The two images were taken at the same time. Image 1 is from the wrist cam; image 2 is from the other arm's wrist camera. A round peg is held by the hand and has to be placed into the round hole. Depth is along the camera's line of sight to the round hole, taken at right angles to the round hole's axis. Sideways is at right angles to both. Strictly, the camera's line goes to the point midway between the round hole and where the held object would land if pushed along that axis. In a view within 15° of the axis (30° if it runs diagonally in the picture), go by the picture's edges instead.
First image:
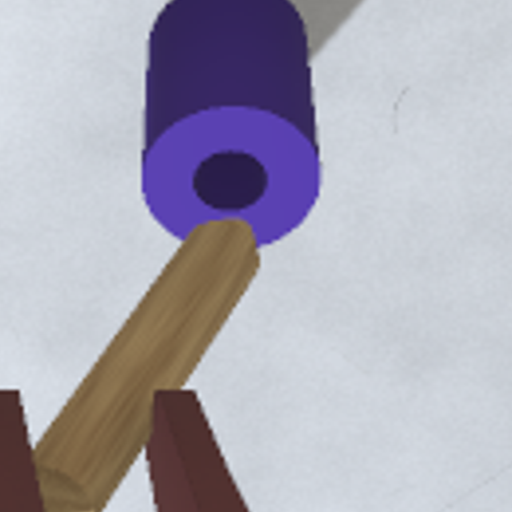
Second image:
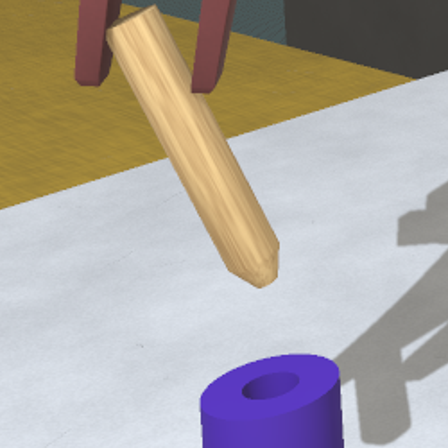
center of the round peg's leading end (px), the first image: (237, 231)
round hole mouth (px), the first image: (230, 181)
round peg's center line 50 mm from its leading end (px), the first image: (64, 483)
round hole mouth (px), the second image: (270, 385)
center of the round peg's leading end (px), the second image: (267, 281)
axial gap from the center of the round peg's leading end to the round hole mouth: 17.2 mm
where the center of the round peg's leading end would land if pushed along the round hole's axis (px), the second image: (273, 373)
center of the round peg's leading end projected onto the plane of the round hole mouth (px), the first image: (235, 153)

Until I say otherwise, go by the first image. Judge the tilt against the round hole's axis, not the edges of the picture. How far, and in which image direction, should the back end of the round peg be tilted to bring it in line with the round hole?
20° to the right

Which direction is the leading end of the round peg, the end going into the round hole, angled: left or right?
right

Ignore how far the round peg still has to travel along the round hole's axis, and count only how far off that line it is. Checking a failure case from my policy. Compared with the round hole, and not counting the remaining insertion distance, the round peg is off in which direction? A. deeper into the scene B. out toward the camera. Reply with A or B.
B

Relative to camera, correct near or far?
Far

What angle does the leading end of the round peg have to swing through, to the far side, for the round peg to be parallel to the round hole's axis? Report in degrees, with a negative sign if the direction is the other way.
-4
